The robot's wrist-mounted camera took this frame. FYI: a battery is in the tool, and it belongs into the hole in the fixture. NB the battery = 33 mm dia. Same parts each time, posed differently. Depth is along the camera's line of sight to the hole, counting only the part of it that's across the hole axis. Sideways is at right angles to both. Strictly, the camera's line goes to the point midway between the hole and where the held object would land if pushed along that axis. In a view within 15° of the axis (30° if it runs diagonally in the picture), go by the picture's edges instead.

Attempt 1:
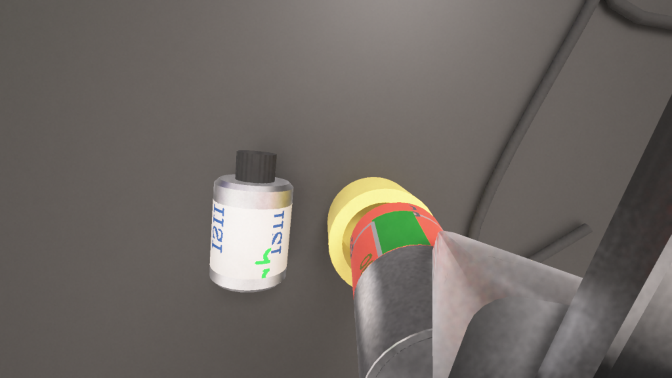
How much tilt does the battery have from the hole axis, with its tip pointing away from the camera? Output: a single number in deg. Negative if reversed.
-6
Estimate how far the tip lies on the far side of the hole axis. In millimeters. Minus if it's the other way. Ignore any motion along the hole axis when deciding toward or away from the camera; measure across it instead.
-5
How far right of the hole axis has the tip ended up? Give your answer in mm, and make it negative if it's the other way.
4
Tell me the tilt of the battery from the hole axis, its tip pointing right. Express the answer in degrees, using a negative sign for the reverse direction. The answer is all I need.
6
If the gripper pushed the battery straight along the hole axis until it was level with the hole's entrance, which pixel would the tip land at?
(386,230)

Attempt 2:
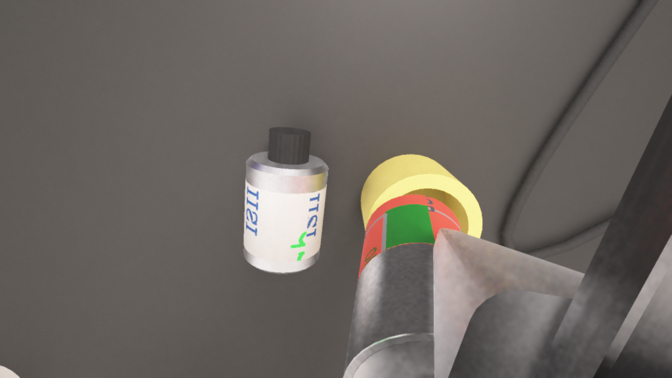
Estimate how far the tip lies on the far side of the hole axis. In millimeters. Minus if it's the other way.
-7
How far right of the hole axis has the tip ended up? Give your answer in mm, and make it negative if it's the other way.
-5
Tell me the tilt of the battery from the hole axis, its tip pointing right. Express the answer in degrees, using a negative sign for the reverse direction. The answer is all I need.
10
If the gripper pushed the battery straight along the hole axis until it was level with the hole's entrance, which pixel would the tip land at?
(404,220)
